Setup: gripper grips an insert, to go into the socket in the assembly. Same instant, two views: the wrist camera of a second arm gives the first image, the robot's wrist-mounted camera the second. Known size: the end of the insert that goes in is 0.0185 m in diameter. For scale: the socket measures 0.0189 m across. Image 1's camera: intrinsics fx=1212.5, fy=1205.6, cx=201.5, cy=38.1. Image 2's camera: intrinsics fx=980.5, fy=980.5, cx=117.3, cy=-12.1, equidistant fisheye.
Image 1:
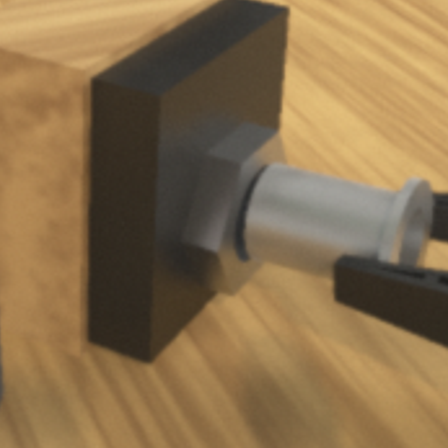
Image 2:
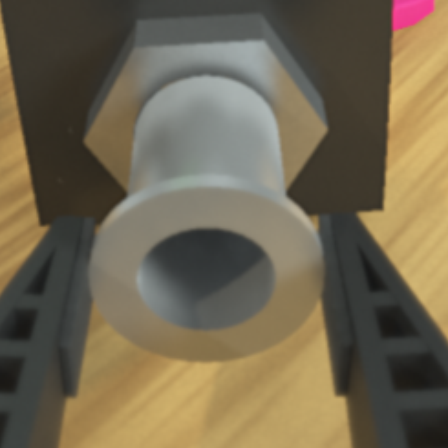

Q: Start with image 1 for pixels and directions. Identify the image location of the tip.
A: (266, 211)
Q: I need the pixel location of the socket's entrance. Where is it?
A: (256, 213)
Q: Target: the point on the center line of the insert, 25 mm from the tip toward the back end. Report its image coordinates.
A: (394, 243)
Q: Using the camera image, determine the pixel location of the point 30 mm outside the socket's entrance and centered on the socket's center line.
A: (409, 259)
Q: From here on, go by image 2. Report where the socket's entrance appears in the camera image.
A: (205, 136)
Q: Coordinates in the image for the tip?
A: (206, 138)
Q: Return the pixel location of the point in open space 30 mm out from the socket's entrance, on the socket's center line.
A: (204, 296)
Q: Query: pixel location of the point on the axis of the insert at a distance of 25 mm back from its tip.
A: (206, 262)
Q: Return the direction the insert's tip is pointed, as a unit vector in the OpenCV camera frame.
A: [0.07, -0.41, 0.91]
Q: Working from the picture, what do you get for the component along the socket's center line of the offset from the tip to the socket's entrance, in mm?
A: 1.9 mm
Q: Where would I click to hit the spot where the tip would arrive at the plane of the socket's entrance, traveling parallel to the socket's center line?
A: (206, 130)
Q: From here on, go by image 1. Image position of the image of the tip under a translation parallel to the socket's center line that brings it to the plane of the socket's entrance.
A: (257, 208)
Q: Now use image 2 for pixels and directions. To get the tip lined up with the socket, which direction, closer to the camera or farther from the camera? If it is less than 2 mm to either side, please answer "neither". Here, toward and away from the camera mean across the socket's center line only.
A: neither
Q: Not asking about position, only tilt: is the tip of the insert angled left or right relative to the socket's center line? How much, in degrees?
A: 0°
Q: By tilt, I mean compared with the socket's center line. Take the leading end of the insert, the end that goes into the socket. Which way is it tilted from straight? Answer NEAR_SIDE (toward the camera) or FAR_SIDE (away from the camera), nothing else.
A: FAR_SIDE
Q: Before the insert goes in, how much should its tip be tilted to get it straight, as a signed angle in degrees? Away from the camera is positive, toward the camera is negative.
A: -2°
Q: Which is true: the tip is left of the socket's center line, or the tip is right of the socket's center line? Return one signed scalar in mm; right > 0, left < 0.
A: +0.2
